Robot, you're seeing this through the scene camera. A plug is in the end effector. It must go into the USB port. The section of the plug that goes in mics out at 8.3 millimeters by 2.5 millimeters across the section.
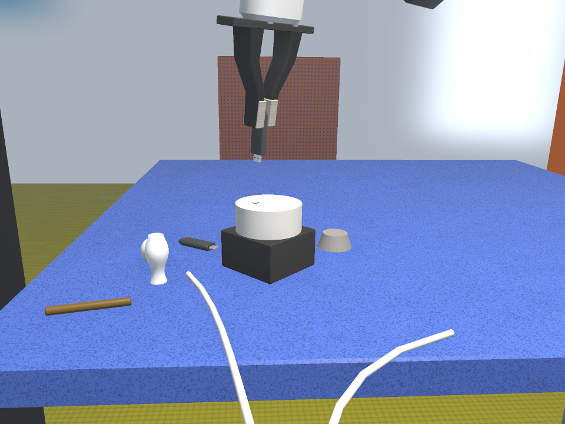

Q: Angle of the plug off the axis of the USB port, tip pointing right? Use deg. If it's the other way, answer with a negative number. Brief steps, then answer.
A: Tip at (257, 161)
20 mm back along its center line: (258, 139)
If it were straight, that would be at (257, 138)
The difference has a component of 1.5 px right
At about 1.15 px/mm, that's 1.5 / 1.15 = 1.3 mm
Its tail end leans asin(1.3 / 20) = 4° that way, so its tip points left
Answer: -4
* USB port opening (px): (254, 203)
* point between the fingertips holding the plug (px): (259, 125)
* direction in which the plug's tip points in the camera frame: [-0.08, 0.93, 0.36]
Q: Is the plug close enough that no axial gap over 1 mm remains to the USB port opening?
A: no
